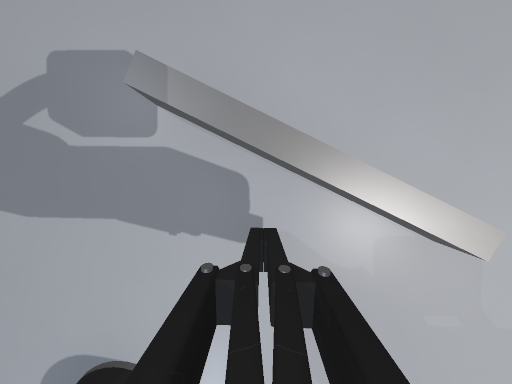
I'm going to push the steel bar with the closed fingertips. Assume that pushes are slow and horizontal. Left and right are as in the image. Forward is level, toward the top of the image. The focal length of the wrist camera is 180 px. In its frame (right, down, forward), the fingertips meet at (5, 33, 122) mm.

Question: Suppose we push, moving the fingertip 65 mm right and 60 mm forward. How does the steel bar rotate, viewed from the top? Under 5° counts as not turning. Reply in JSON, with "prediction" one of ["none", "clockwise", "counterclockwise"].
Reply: {"prediction": "counterclockwise"}

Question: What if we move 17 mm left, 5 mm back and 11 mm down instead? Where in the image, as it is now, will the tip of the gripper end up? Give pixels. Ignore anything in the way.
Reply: (240, 242)

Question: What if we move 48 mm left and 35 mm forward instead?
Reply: (190, 189)

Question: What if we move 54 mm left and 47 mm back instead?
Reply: (187, 304)
